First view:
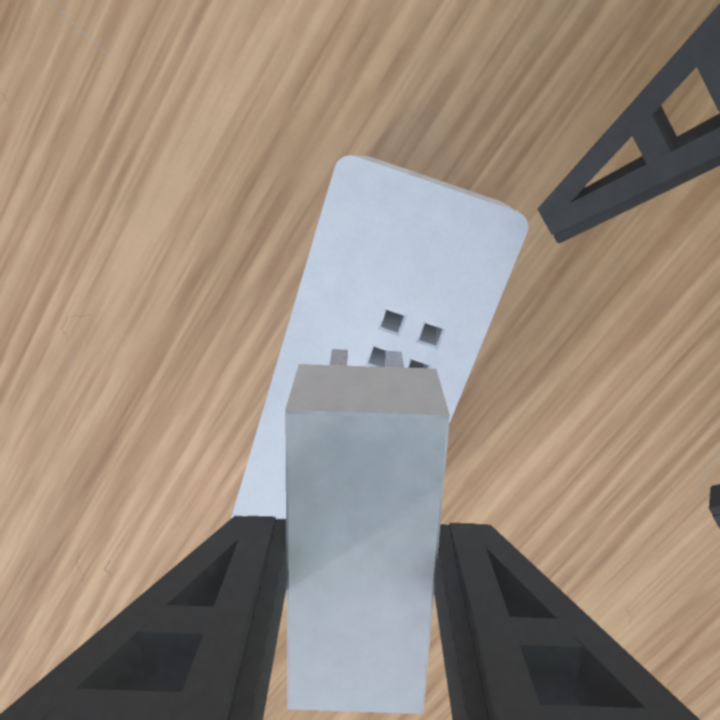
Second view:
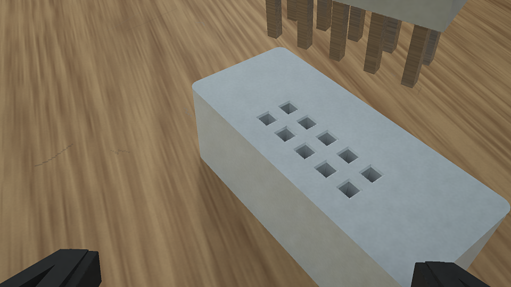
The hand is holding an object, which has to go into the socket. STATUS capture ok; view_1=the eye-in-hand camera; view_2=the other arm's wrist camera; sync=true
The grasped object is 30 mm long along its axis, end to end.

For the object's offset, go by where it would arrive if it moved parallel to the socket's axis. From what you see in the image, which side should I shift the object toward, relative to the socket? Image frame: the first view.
The right

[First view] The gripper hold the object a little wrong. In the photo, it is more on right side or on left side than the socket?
Left side

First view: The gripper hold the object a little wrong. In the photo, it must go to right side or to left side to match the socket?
Right side

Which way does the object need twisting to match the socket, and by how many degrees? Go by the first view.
Clockwise, 16°

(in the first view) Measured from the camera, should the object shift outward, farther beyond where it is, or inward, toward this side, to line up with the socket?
Outward

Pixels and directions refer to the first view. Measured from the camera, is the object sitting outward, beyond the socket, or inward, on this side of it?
Inward

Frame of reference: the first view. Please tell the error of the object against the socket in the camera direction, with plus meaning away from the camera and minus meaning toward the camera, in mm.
-2.3 mm

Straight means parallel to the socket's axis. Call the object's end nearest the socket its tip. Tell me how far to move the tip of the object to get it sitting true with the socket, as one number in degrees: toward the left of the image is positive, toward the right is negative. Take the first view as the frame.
-6°

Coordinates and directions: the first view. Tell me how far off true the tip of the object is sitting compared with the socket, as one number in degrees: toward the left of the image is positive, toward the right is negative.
6°
